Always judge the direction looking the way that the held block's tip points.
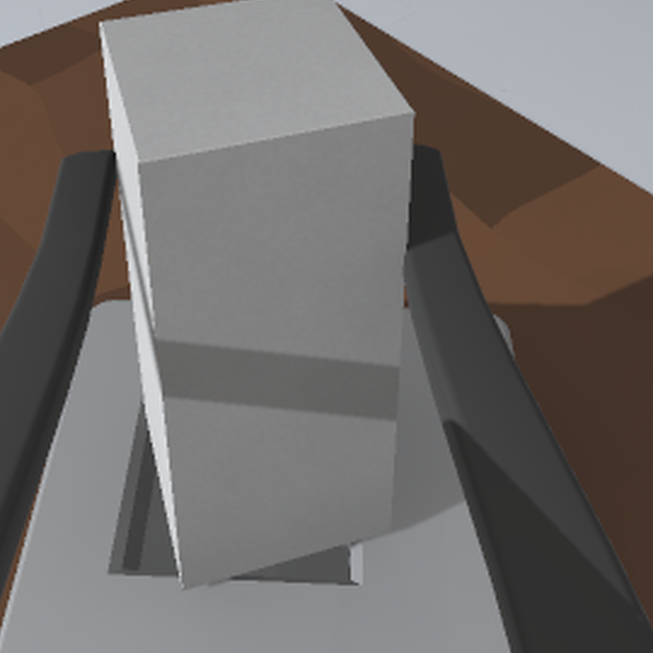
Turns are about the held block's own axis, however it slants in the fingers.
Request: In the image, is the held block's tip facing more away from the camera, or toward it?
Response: away
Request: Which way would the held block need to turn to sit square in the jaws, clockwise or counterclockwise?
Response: clockwise
